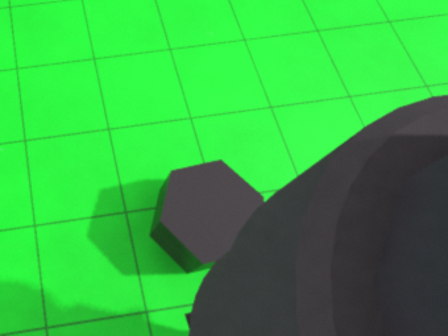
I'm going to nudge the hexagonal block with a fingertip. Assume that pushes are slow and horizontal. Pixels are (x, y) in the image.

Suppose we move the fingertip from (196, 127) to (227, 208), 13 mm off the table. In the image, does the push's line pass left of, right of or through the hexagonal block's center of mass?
Right of it

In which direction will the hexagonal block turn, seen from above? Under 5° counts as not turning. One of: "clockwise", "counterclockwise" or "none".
clockwise
